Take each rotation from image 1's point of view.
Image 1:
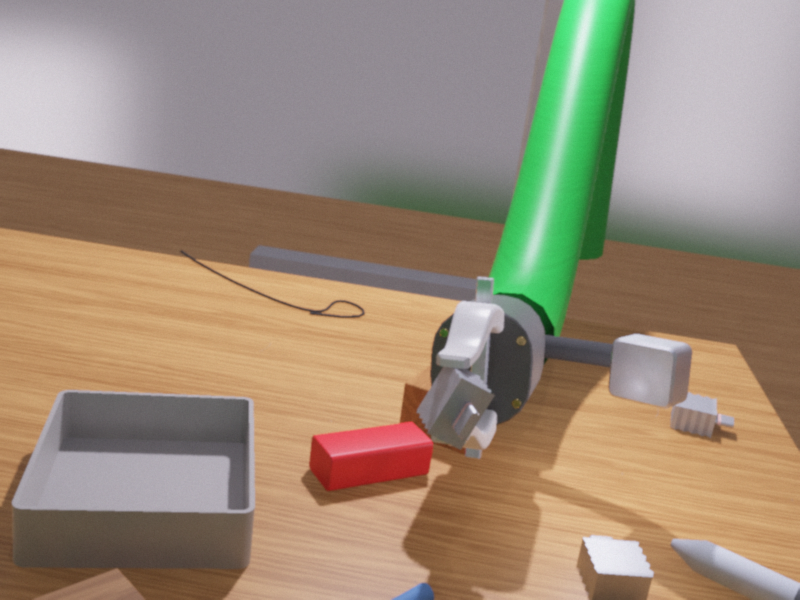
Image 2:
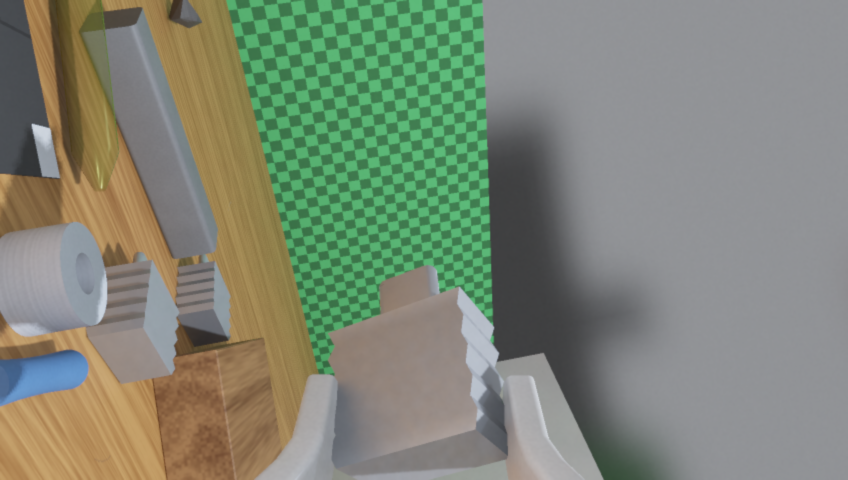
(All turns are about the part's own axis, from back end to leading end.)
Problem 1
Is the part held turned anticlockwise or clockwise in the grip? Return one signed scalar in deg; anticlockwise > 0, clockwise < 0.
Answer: -27

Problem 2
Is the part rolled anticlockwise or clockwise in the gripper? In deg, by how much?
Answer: Clockwise, 27°
